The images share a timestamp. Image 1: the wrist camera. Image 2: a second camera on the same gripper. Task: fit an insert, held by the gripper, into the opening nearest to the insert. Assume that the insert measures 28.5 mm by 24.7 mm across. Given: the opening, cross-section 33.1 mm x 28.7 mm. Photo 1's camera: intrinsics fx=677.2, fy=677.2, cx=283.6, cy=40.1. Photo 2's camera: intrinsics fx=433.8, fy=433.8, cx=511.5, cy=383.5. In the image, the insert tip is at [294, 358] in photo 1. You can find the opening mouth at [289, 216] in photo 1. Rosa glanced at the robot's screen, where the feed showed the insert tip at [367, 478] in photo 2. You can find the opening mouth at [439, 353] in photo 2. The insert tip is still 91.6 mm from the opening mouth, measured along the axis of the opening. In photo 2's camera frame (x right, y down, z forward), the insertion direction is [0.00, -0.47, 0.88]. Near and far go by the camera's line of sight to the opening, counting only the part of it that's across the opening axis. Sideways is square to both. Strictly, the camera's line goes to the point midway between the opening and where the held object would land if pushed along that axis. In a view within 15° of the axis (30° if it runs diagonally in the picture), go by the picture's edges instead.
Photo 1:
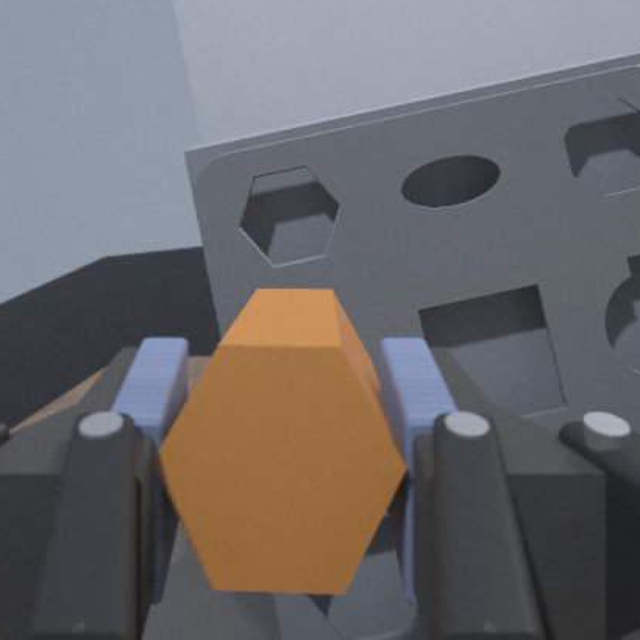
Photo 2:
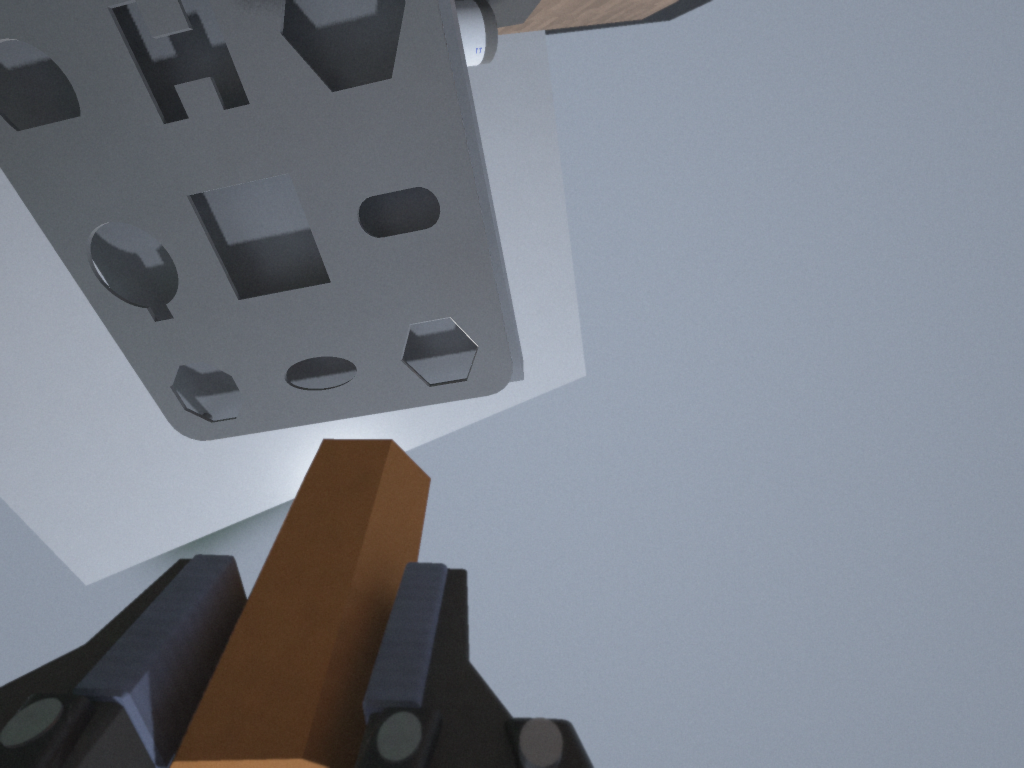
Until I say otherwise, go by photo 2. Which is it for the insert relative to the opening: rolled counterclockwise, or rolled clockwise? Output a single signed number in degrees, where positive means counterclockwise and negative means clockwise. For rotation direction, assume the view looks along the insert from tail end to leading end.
-12

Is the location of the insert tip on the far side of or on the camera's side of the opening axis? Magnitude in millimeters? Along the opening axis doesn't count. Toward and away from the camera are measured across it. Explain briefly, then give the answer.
Leading end at [367, 478], opening at [439, 353]
Gap along the axis ≈ 91.6 mm
Pushed straight in, it lands at [434, 331]
Its miss has a component of 17.9 px towards the camera
Scale that way ≈ 2.18 px/mm
Offset = 17.9 / 2.18 = 8.2 mm
Answer: Camera's side, 8.2 mm

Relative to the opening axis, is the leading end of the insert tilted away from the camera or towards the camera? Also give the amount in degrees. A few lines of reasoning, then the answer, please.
Leading end at [367, 478]
30 mm back along its center line: [325, 614]
If it were straight, that would be at [313, 598]
The difference has a component of 14.3 px away from the camera
At about 3.73 px/mm, that's 14.3 / 3.73 = 3.8 mm
Its tail end leans asin(3.8 / 30) = 7° that way, so its leading end points towards the camera
Answer: Towards, 7°

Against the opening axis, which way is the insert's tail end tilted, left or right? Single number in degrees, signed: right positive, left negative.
5
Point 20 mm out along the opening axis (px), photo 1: [289, 229]
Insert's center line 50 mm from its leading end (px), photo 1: [279, 457]
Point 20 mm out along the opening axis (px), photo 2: [431, 374]
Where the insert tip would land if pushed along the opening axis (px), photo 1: [294, 247]
